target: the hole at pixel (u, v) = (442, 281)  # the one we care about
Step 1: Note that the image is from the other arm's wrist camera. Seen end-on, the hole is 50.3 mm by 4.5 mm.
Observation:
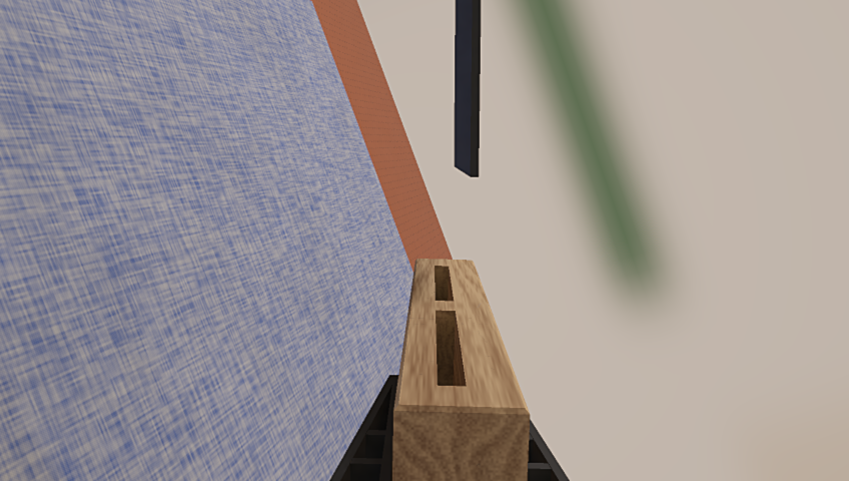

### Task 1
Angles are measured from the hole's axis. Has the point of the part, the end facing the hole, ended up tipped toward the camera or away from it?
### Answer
Away from it

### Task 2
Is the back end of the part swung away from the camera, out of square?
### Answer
No

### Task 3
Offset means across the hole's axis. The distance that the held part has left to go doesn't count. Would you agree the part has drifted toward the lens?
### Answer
No

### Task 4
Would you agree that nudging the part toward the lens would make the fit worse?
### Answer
No

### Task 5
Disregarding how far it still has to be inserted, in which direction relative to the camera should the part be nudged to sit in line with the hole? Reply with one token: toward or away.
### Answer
toward

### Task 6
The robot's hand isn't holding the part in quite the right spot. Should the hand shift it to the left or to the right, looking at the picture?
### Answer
It should shift it to the left.
